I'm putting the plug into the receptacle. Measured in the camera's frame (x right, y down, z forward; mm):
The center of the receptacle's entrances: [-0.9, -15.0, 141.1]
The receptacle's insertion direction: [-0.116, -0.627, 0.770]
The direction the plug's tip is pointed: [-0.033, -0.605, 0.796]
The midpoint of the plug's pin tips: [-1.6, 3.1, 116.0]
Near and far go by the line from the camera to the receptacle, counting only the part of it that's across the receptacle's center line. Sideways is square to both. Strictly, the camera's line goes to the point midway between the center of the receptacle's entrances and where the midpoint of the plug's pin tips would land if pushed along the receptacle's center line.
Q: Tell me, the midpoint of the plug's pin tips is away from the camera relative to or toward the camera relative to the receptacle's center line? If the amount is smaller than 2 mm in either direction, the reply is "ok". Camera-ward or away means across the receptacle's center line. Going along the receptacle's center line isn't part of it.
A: toward
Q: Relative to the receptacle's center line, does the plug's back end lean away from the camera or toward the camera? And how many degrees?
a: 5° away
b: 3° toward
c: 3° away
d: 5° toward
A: b
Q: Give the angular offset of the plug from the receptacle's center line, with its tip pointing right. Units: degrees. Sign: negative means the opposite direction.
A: 4
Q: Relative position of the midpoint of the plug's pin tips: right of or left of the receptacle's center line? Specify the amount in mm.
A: left, 4.0 mm
